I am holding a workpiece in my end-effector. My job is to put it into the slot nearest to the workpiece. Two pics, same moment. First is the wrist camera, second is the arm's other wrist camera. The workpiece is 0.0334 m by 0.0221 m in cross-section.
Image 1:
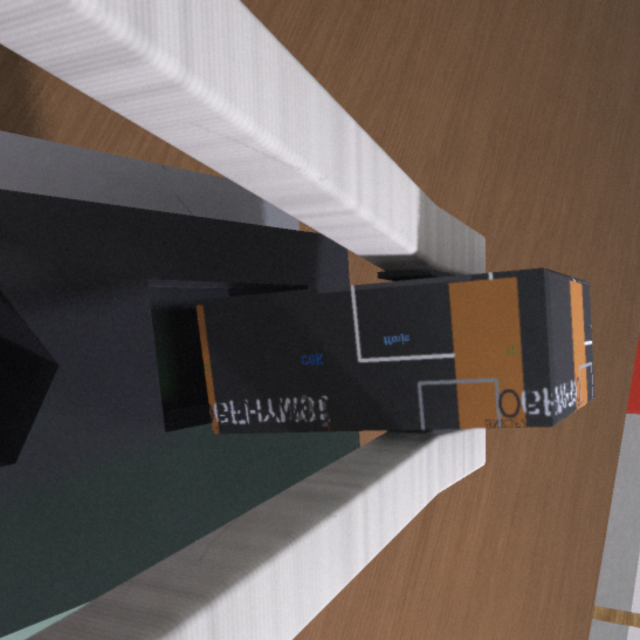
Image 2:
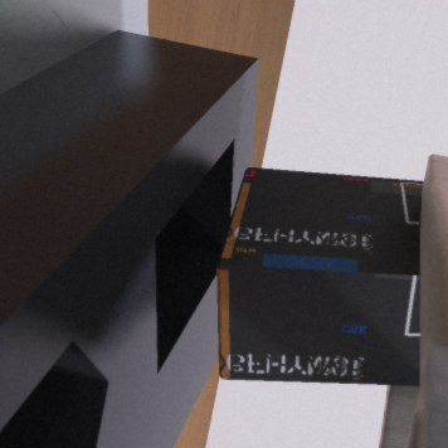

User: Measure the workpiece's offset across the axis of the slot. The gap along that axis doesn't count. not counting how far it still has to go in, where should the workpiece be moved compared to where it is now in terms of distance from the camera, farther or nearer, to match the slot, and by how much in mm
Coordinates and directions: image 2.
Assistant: nearer, 0.9 mm
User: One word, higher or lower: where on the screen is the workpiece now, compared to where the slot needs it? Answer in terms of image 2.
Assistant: lower
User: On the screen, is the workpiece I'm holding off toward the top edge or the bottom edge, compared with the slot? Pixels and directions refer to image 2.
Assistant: bottom
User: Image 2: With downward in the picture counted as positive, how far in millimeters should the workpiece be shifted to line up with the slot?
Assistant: -1.9 mm
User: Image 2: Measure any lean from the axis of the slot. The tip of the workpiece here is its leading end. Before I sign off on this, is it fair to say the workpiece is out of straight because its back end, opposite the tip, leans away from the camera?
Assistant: Yes
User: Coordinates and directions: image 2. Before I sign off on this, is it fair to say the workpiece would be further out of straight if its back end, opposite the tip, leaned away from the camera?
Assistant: Yes
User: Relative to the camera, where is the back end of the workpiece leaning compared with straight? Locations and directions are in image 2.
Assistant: Away from the camera
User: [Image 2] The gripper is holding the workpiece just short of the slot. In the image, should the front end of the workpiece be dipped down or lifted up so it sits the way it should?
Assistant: up
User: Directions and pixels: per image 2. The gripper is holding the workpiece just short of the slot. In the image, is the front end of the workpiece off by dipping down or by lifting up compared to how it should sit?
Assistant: down
